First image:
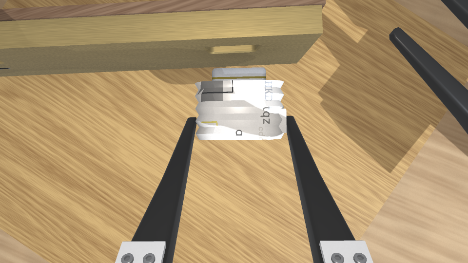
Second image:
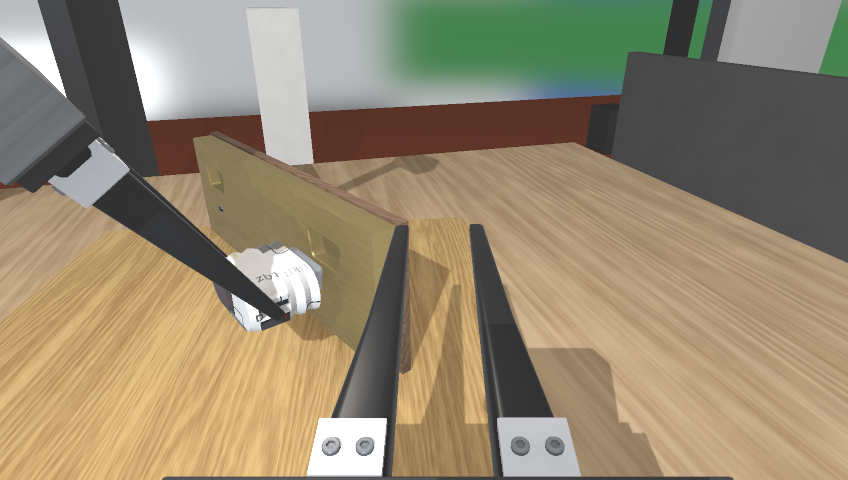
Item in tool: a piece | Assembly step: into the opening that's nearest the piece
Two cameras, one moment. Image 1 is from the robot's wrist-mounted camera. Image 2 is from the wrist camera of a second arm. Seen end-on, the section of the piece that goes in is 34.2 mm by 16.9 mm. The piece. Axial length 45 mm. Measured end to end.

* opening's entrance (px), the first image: (232, 49)
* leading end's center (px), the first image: (238, 70)
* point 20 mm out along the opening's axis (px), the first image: (233, 80)
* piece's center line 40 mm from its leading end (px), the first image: (239, 131)
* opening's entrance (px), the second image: (323, 250)
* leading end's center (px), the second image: (308, 269)
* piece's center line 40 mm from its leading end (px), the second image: (239, 291)
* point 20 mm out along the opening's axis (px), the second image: (292, 261)
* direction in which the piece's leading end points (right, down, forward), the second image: [0.77, -0.26, 0.58]
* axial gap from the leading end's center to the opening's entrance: 12 mm
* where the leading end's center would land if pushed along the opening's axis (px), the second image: (327, 262)
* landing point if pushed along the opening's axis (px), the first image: (238, 51)
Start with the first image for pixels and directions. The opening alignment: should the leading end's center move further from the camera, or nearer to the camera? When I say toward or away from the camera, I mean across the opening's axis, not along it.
nearer
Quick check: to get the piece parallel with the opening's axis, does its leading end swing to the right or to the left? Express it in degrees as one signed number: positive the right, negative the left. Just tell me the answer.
-1
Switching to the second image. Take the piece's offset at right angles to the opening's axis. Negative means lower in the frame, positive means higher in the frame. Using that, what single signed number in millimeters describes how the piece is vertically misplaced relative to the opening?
-7 mm
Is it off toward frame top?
No
